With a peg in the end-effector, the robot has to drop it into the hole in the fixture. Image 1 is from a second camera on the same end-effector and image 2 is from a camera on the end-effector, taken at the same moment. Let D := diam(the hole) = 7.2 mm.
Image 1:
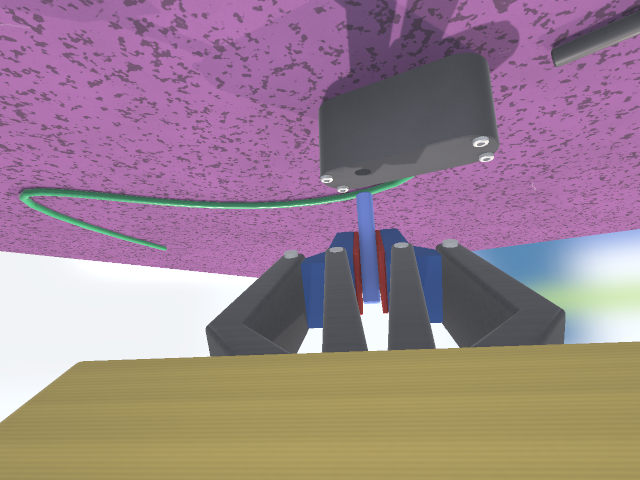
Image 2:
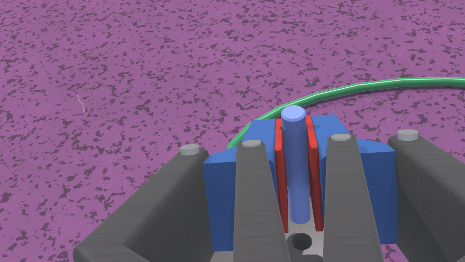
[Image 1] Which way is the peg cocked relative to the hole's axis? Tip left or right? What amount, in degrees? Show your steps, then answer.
Tip at (364, 194)
30 mm back along its center line: (369, 262)
If it were straight, that would be at (367, 262)
The difference has a component of 1.5 px right
At about 2.42 px/mm, that's 1.5 / 2.42 = 0.6 mm
Its back end leans asin(0.6 / 30) = 1° that way, so its tip points left
Answer: Left, 1°
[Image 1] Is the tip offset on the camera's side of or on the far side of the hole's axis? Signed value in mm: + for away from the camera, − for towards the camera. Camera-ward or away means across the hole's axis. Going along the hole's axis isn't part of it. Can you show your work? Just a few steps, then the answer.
Image 1: tip at (364, 194), hole at (362, 172)
Image 2: tip at (300, 217), hole at (301, 241)
Let g be the gap along the axis, d the offset away from image 1's camera, and s the offset to the right in image 1
s ≈ 0.1 mm
In image 1 it looks 9.3 mm out along the axis: 0.92 g + 0.38 d = 9.3
In image 2 it looks 8.1 mm out along the axis: 0.6 g + 0.8 d - 0.02 s = 8.1
Solving: g = 8.6 mm, d = 3.7 mm
Answer: 3.7
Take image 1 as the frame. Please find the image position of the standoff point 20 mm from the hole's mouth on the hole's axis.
(365, 217)
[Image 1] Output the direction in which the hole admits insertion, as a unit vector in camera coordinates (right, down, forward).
[-0.02, -0.98, 0.22]
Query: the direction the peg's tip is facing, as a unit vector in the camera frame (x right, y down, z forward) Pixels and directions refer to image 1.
[-0.04, -0.97, 0.24]
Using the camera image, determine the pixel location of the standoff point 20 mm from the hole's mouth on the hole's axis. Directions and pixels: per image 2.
(300, 203)
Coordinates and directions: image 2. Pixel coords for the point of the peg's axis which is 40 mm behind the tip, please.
(294, 130)
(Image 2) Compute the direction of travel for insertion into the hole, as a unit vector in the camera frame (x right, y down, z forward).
[0.11, 0.75, 0.65]
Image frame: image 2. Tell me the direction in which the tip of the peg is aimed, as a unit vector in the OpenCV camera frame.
[0.13, 0.74, 0.66]
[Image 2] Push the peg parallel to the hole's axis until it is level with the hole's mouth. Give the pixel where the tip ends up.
(300, 232)
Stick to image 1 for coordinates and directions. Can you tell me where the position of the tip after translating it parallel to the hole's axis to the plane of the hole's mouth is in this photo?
(363, 175)
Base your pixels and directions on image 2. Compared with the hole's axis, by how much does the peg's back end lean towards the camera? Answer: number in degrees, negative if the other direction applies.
1
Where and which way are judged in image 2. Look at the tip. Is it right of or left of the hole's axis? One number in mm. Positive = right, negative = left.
-0.2
